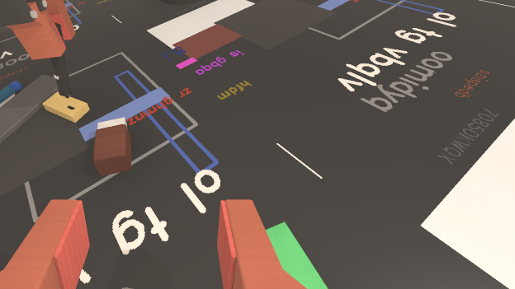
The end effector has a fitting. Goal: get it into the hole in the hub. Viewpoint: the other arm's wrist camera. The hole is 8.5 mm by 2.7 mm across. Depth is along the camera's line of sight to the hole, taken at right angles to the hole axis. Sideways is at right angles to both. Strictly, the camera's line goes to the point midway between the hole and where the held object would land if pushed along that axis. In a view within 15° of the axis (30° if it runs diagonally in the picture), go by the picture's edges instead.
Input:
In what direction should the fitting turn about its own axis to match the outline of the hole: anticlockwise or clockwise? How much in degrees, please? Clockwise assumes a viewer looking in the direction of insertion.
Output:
Can't tell exactly from this view: somewhere between 6 degrees clockwise and 39 degrees anticlockwise. A closer look or another angle would help.
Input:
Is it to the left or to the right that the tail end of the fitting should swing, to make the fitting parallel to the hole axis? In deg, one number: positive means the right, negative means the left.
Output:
-12
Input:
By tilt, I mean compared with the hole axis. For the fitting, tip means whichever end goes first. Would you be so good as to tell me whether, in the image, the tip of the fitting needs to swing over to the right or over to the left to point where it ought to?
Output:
It needs to swing 12° over to the right.
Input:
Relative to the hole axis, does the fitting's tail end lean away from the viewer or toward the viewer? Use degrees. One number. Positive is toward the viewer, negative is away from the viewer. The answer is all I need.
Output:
-1
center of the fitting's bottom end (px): (66,97)
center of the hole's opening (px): (70,107)
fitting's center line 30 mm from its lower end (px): (59,65)
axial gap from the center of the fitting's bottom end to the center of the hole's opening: 12 mm
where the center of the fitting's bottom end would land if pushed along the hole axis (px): (72,108)
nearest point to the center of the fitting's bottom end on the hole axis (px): (65,97)
